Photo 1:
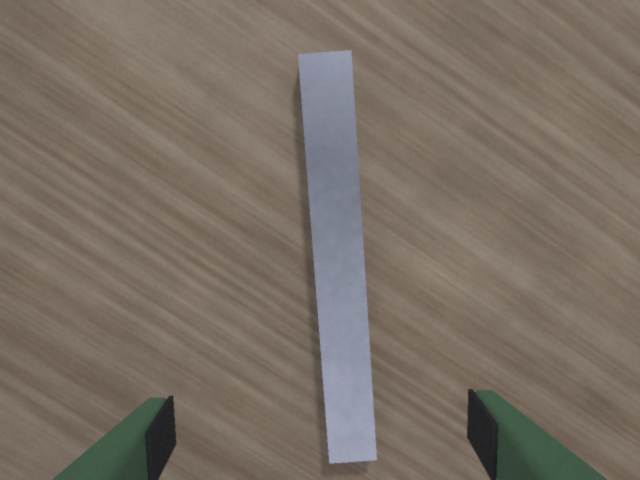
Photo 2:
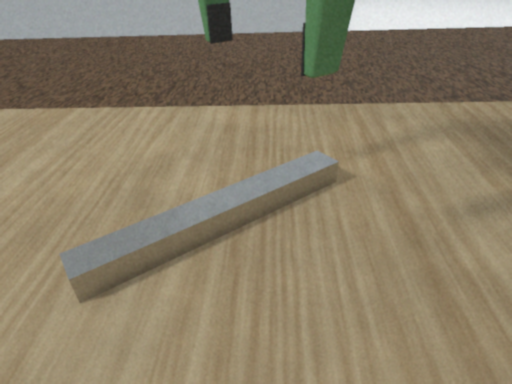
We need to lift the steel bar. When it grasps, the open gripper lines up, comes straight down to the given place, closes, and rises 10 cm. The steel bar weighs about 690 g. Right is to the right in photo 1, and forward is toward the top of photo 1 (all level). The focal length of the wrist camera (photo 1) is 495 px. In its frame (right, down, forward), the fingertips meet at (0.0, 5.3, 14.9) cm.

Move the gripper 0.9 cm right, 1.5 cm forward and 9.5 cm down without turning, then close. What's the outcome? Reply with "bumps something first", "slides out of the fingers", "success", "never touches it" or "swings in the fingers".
success
